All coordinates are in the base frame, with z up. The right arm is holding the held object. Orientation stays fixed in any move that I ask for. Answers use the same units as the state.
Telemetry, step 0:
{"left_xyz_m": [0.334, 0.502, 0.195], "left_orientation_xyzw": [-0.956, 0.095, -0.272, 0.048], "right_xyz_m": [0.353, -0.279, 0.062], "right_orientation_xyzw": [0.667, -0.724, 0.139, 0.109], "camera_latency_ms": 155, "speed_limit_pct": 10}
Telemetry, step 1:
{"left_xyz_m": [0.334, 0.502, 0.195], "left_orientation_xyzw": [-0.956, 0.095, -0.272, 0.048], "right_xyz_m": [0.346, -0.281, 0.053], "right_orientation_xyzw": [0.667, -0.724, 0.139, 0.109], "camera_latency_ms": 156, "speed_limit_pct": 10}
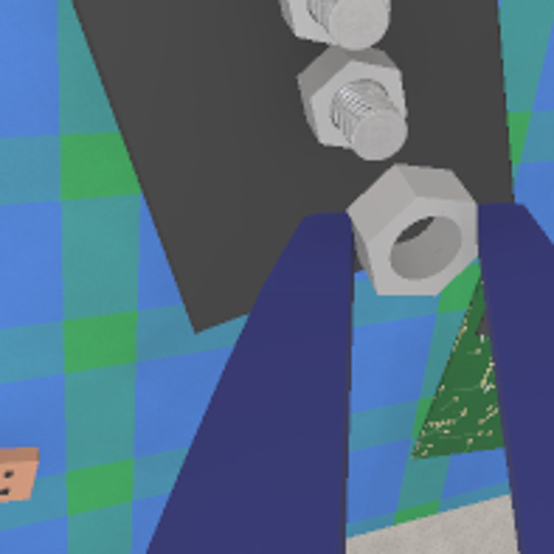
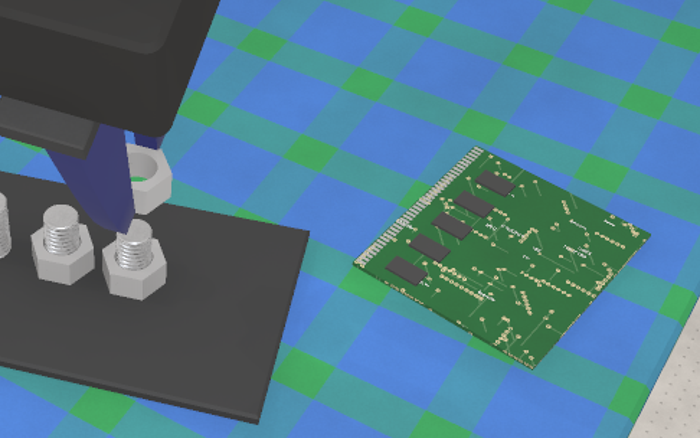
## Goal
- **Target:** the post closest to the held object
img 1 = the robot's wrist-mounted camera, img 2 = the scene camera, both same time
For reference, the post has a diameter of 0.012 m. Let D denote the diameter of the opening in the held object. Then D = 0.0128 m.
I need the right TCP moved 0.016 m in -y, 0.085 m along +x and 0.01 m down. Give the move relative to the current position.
[0.085, -0.016, -0.010]
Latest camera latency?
156 ms
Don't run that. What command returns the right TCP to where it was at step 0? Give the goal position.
[0.353, -0.279, 0.062]
